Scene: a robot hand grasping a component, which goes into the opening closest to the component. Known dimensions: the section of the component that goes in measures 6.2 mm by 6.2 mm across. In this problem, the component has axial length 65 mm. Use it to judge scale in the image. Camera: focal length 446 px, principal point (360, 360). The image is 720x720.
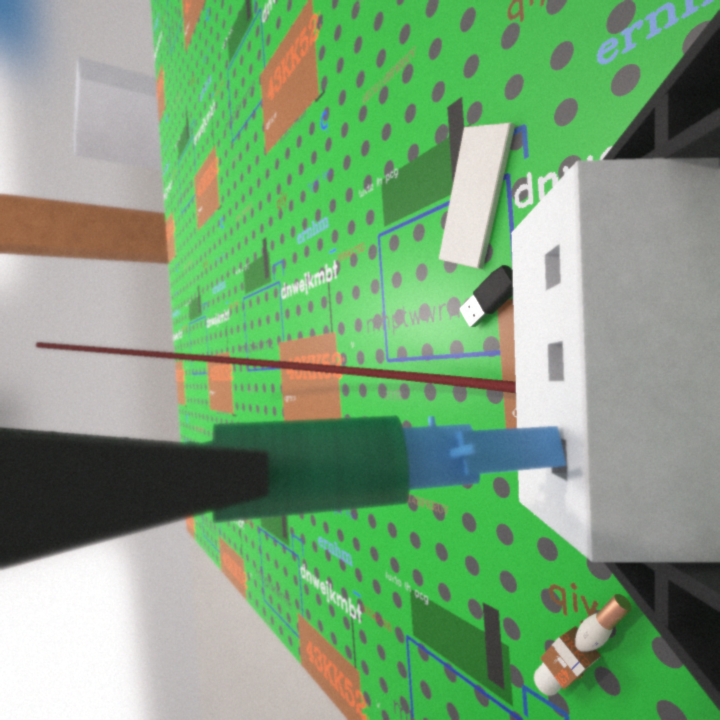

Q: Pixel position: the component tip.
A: (550, 447)

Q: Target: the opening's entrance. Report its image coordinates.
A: (558, 457)

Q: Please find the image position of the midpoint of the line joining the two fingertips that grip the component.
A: (265, 469)

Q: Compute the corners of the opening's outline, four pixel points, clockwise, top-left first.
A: (550, 434), (566, 439), (567, 481), (551, 473)

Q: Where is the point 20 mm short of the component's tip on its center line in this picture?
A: (436, 455)

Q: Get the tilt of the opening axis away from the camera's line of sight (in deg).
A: 69°

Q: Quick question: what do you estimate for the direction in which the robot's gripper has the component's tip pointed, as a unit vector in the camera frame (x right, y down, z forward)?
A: [0.97, -0.01, 0.26]

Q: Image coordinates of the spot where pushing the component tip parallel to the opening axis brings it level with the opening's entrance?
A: (558, 447)

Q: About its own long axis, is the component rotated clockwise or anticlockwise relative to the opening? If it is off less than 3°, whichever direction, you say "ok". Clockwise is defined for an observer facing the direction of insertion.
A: anticlockwise

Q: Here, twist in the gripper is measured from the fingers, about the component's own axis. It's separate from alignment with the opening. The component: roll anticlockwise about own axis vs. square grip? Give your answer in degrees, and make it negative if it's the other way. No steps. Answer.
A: 8

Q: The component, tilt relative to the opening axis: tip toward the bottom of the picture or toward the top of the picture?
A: up

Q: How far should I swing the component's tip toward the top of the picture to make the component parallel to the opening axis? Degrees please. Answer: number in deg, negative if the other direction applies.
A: -3

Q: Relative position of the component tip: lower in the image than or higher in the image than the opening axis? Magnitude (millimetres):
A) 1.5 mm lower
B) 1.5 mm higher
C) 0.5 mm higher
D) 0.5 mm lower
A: B

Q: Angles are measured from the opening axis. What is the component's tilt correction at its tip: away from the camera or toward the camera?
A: The tip needs 16° toward the camera.

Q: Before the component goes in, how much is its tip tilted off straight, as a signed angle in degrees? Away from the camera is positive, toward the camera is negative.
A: +16°

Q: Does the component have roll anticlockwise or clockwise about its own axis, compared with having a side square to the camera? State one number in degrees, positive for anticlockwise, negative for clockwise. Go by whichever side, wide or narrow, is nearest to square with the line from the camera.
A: 4

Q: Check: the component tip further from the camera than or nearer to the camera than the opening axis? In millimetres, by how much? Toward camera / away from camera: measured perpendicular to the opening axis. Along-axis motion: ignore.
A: nearer, 0.4 mm

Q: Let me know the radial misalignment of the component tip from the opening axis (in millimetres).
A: 1.5 mm
